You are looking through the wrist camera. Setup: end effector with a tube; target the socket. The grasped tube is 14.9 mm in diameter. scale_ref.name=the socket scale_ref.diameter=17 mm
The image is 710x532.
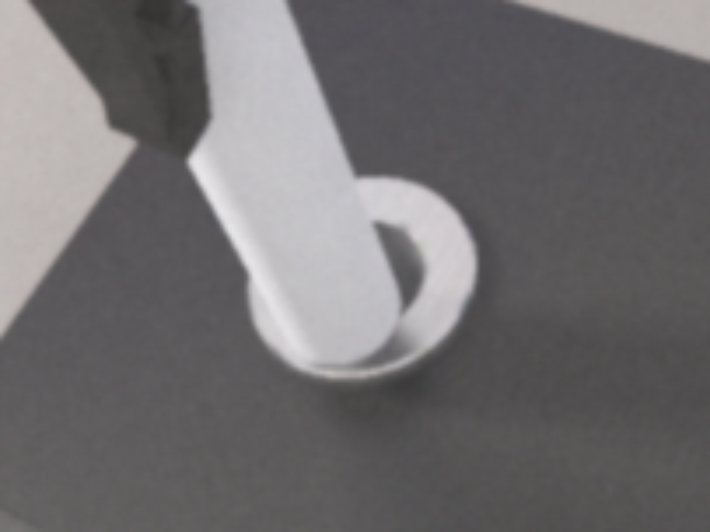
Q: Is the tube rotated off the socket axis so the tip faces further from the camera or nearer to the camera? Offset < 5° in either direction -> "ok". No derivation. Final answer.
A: ok
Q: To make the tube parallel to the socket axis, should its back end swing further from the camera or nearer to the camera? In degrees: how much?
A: 1° further
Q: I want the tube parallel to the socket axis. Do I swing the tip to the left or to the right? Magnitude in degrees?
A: 1° left
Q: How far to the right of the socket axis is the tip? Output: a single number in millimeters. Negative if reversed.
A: -3.9
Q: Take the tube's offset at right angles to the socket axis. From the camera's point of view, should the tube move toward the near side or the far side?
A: Toward the far side.
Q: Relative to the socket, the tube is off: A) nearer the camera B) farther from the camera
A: A
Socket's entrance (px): (359, 272)
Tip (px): (340, 310)
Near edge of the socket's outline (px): (380, 323)
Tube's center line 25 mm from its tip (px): (287, 197)
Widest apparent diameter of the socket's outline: 131 px
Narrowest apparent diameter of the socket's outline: 108 px
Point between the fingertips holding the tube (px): (210, 35)
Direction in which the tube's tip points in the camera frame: [0.25, 0.37, 0.90]
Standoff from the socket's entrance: 6.6 mm
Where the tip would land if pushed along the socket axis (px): (352, 337)
